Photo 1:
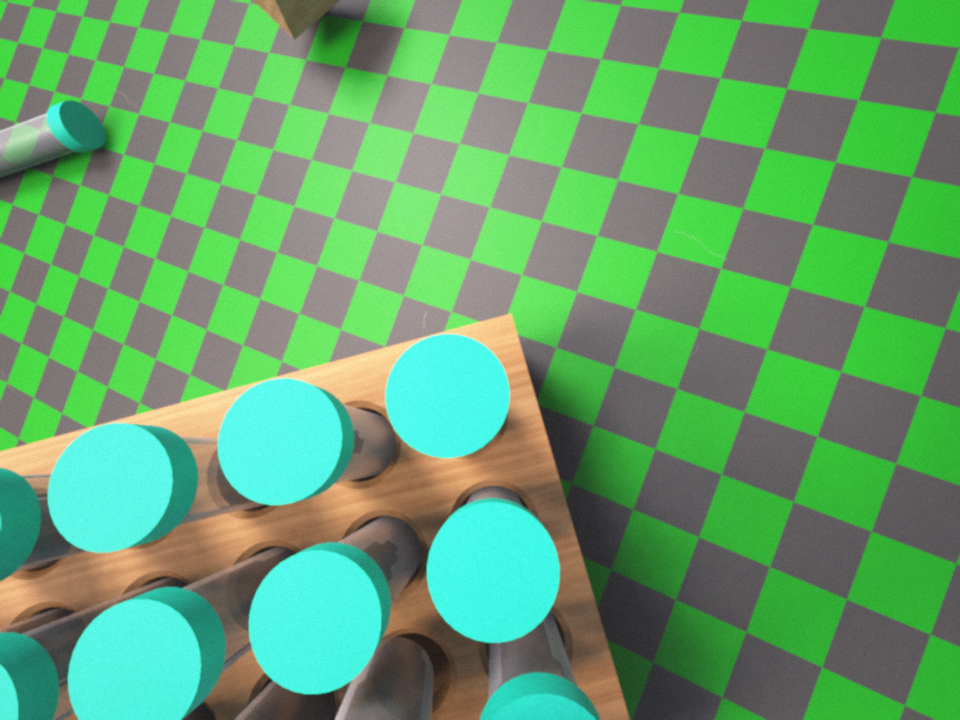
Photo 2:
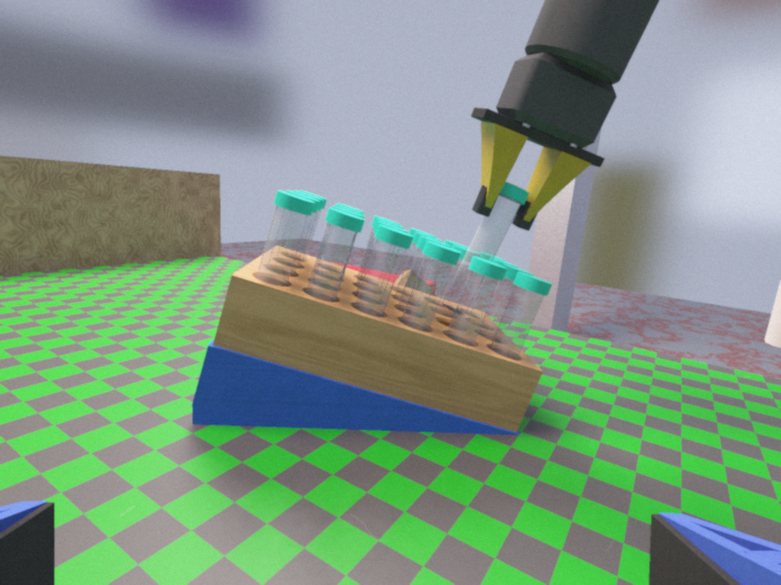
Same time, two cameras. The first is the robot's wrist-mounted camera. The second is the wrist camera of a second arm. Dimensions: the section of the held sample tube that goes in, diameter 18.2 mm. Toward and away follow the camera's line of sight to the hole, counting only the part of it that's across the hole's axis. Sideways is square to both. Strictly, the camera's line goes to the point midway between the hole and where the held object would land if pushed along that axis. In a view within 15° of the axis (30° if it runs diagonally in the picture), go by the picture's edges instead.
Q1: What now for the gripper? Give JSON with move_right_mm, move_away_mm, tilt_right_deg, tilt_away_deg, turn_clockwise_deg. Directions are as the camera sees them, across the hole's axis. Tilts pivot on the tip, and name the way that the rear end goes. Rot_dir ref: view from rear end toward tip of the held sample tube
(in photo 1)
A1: {"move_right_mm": 3.5, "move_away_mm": 3.0, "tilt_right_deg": -5, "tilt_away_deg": 2, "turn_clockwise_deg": 0}
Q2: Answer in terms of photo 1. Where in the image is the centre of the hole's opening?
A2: (410, 678)
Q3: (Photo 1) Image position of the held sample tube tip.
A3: (395, 677)
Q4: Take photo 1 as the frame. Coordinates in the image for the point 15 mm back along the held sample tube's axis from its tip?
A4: (387, 709)
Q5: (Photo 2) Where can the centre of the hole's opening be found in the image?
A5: (450, 324)
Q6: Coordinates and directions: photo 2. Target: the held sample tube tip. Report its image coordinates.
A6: (453, 309)
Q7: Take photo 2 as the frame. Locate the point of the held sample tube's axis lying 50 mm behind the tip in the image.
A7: (485, 244)
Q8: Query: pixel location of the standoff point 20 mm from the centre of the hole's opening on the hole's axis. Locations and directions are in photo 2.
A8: (461, 297)
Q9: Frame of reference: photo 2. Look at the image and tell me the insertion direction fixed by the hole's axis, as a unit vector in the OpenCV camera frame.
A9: [-0.32, 0.93, 0.19]
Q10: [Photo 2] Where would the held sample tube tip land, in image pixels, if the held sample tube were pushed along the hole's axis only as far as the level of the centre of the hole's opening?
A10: (448, 321)
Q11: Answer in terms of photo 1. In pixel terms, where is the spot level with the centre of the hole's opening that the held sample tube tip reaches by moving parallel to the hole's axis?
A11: (402, 660)
